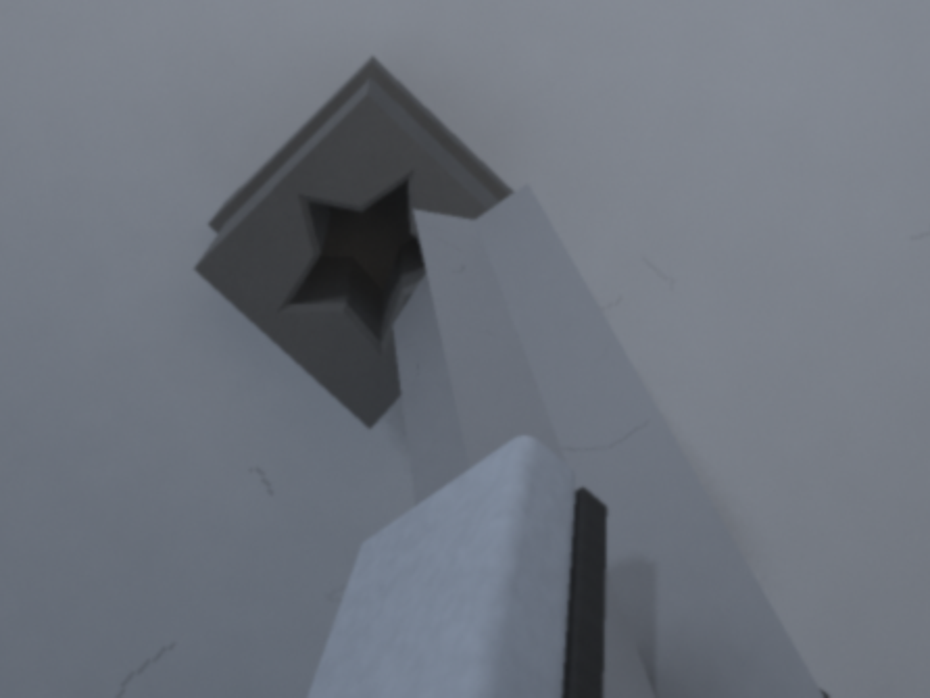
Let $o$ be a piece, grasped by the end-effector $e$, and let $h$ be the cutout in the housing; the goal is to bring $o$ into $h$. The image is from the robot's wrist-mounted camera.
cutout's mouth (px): [368, 259]
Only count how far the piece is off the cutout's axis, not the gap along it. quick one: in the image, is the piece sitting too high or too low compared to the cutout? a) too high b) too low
a
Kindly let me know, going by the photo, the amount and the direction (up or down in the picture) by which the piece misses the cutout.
Up, 4.3 mm
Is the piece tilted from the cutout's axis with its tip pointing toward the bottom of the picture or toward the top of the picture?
up
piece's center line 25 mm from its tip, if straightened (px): [505, 344]
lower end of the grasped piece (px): [482, 271]
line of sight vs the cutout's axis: 15°
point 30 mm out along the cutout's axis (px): [362, 331]
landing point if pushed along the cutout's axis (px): [467, 224]
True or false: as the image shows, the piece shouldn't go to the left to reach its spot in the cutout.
False
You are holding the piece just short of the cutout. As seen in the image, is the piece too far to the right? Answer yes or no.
Yes
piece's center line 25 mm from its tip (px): [519, 378]
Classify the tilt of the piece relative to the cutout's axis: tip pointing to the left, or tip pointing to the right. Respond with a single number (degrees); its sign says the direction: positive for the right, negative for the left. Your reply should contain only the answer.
-3
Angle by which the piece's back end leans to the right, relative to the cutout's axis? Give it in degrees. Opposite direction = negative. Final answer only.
3
